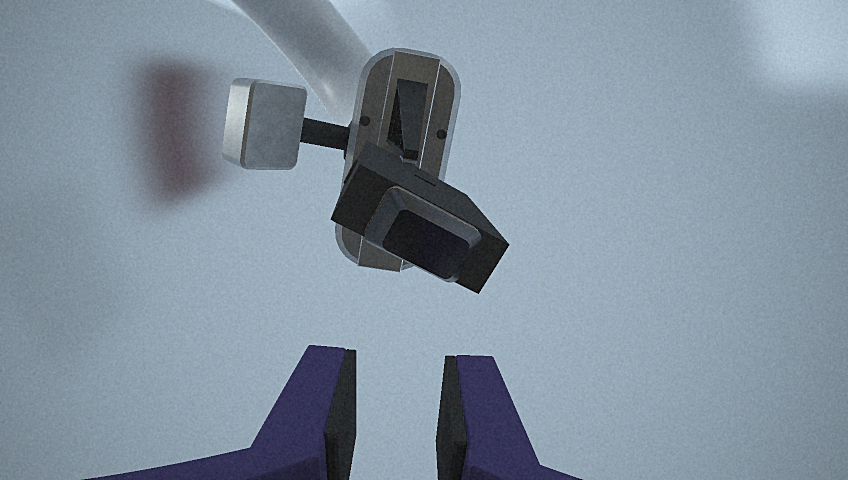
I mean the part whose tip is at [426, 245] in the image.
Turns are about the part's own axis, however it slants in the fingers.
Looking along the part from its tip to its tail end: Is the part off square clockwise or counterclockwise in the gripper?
Clockwise
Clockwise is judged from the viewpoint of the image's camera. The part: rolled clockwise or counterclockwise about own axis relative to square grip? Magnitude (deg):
Clockwise, 19°
